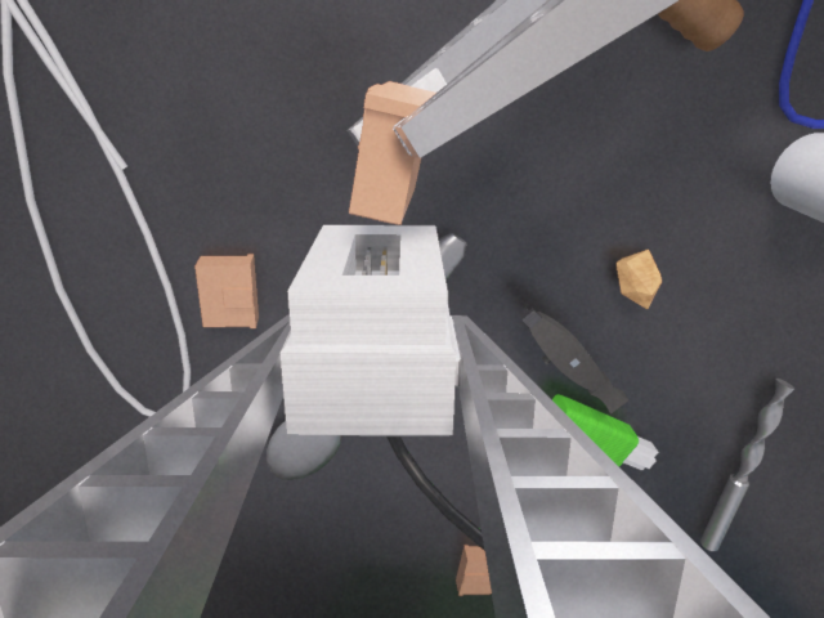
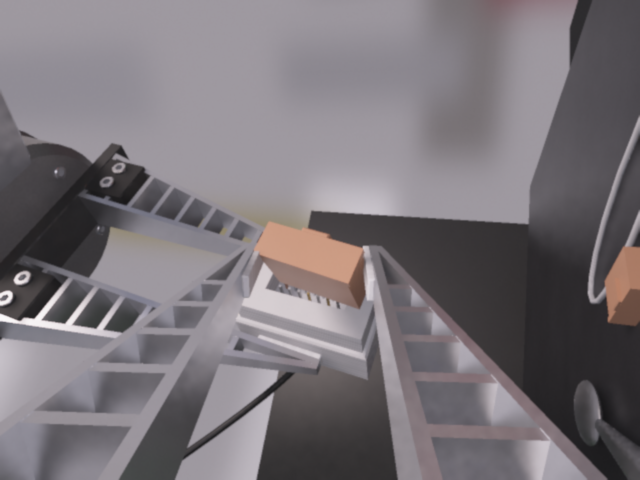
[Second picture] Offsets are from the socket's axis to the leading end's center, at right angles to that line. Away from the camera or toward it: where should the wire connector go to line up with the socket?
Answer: Away from it
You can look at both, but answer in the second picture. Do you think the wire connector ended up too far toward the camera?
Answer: Yes
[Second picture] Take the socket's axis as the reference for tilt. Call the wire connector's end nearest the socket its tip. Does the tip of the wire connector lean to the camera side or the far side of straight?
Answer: It leans to the far side, by 7.5°.
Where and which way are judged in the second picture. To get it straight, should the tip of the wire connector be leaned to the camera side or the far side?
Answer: Lean it 7.5° to the camera side.
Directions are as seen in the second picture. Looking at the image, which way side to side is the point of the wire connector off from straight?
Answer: Right
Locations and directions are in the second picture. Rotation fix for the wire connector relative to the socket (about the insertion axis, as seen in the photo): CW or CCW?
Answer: CCW
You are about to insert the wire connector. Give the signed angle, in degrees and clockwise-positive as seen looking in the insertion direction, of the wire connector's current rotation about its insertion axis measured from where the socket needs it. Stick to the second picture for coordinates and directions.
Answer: +5.7°
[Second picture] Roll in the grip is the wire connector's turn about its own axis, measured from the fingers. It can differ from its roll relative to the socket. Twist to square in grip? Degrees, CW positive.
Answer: -22.6°
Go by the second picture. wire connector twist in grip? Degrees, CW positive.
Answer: +22.6°
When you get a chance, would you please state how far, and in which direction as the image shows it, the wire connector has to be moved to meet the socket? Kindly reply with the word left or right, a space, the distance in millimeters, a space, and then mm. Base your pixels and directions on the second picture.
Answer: left 4.5 mm
